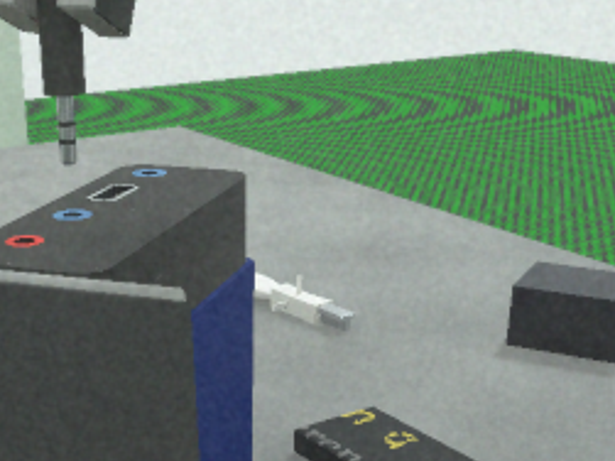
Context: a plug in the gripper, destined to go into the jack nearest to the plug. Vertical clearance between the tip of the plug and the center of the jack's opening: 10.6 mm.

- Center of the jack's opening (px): (72, 215)
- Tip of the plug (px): (69, 164)
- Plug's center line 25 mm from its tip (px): (61, 34)
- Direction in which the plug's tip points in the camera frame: [0.03, 0.91, 0.42]
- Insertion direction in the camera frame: [0.02, 0.90, 0.42]
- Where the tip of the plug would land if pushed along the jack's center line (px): (72, 215)
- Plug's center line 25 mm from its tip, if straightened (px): (61, 34)
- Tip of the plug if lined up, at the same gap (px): (69, 163)
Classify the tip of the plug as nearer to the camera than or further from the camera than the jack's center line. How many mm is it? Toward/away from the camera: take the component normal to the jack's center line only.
Nearer, 0.1 mm
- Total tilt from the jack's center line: 0 deg
